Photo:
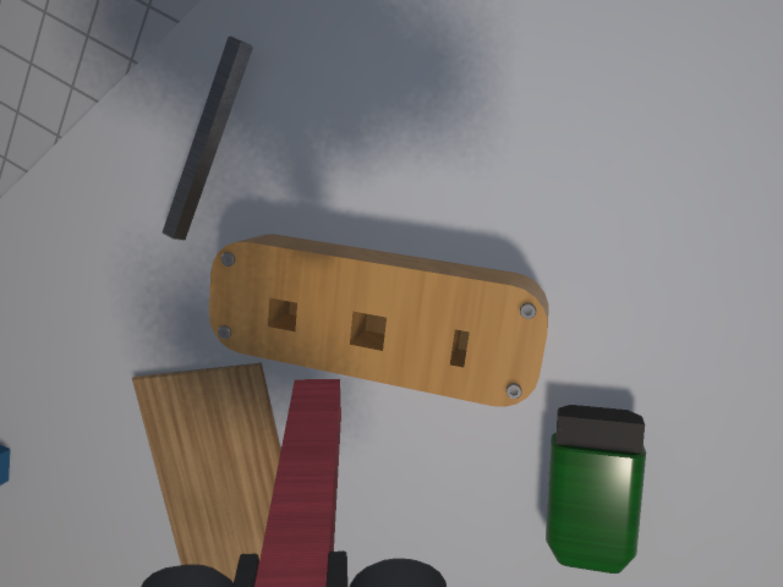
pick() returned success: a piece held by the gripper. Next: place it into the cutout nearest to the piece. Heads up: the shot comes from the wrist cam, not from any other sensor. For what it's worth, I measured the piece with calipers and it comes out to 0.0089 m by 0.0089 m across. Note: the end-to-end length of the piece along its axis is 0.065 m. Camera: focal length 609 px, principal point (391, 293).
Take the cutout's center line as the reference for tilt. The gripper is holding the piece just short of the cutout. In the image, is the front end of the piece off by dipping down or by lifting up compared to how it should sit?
up
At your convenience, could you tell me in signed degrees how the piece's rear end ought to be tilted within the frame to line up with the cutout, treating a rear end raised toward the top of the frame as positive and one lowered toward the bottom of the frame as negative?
+11°
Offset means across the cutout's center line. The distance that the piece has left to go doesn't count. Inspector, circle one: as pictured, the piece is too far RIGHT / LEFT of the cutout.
Right
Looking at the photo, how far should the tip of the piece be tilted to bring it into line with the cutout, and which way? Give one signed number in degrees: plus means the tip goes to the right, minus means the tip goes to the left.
17°
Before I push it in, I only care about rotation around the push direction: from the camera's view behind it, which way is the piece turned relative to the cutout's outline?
Counterclockwise
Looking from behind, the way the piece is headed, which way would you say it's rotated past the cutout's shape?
Counterclockwise.
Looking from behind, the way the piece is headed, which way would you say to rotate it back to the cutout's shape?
Clockwise.
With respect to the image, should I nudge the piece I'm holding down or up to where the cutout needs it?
up
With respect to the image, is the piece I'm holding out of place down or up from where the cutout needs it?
down
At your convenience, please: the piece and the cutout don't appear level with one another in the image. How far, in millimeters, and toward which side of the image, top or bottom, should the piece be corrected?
Toward the top, 1.7 mm
